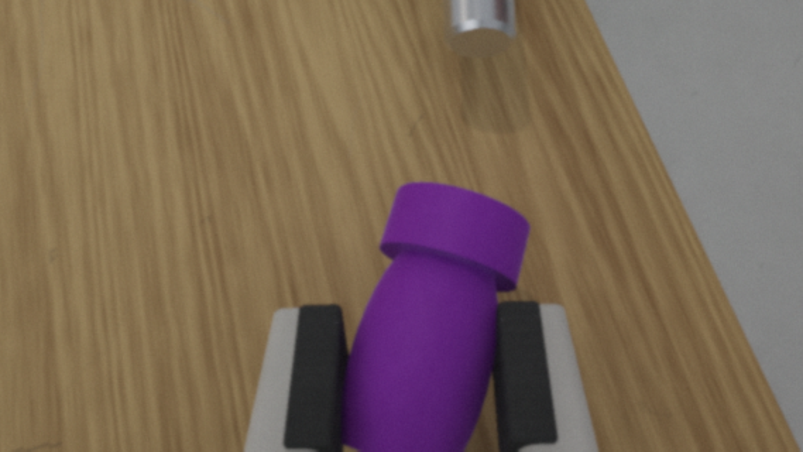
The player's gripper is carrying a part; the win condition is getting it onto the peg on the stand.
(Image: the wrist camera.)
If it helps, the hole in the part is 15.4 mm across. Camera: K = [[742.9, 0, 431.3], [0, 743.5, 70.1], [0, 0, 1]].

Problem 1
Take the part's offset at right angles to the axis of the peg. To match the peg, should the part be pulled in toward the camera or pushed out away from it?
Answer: Pushed out

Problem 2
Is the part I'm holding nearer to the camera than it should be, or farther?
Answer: It's nearer than it should be.

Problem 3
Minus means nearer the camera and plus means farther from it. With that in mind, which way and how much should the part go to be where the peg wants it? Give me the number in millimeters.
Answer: +1.5 mm

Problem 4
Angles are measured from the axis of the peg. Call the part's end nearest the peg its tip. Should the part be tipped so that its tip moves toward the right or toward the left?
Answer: Its tip should move toward the left.

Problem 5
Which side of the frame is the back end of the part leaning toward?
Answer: Left

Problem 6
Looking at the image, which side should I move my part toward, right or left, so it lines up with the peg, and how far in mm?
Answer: Right, 4.6 mm

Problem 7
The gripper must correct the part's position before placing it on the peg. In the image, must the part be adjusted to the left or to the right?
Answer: To the right

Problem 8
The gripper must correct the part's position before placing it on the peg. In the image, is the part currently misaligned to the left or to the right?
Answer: To the left
